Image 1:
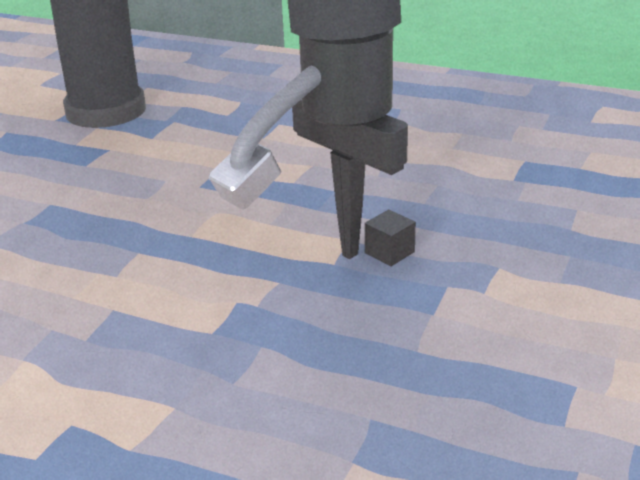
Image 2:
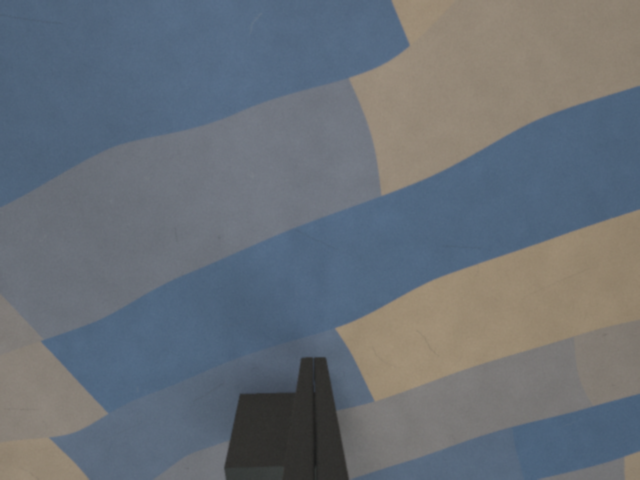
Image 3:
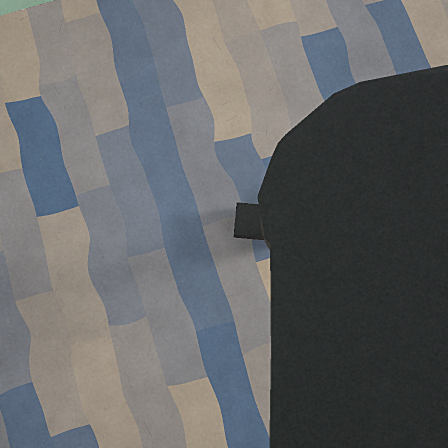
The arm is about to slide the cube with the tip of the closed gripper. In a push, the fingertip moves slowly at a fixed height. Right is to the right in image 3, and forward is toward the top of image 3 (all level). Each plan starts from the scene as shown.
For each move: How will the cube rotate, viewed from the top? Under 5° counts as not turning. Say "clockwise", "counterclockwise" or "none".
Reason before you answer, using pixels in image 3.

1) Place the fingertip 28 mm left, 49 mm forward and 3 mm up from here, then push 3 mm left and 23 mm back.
Center of mass: [250, 221]
Path: [253, 189] to [251, 212]
The line of the push goes through the center of mass.
That leaves almost no lever to turn it.
Answer: none

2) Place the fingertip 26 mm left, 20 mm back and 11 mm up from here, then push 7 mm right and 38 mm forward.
Center of mass: [250, 221]
Path: [257, 259] to [264, 219]
Looking along the push, its line passes 13 mm right of the center of mass.
Pushing on the right turns it counterclockwise.
Answer: counterclockwise

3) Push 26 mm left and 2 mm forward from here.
Center of mass: [250, 221]
Path: [283, 239] to [256, 237]
Looking along the push, its line passes 14 mm left of the center of mass.
Pushing on the left turns it clockwise.
Answer: clockwise

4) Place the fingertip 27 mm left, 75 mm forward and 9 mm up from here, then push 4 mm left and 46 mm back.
Center of mass: [250, 221]
Path: [255, 162] to [251, 209]
The line of the push goes through the center of mass.
That leaves almost no lever to turn it.
Answer: none

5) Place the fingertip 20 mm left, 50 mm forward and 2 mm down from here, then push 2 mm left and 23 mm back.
Center of mass: [250, 221]
Path: [262, 189] to [260, 212]
Looking along the push, its line passes 9 mm left of the center of mass.
Pushing on the left turns it clockwise.
Answer: clockwise

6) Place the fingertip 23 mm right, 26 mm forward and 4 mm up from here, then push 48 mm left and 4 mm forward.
Center of mass: [250, 221]
Path: [307, 212] to [257, 208]
Looking along the push, its line passes 15 mm right of the center of mass.
Pushing on the right turns it counterclockwise.
Answer: counterclockwise

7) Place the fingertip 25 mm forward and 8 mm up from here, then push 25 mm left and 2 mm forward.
Center of mass: [250, 221]
Path: [284, 213] to [257, 210]
Looking along the push, its line passes 11 mm right of the center of mass.
Pushing on the right turns it counterclockwise.
Answer: counterclockwise

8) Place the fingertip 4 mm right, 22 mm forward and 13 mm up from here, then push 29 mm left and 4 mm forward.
Center of mass: [250, 221]
Path: [288, 215] to [257, 211]
Looking along the push, its line passes 10 mm right of the center of mass.
Pushing on the right turns it counterclockwise.
Answer: counterclockwise
